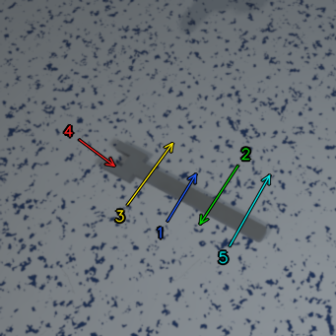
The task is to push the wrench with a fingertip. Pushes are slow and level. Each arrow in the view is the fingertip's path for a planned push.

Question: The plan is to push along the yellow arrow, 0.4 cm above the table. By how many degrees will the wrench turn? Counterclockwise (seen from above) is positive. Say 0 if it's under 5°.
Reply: -33

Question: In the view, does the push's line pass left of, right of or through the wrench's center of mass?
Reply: Left of it

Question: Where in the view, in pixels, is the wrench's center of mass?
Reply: (177, 189)

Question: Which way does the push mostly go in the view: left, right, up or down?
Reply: up
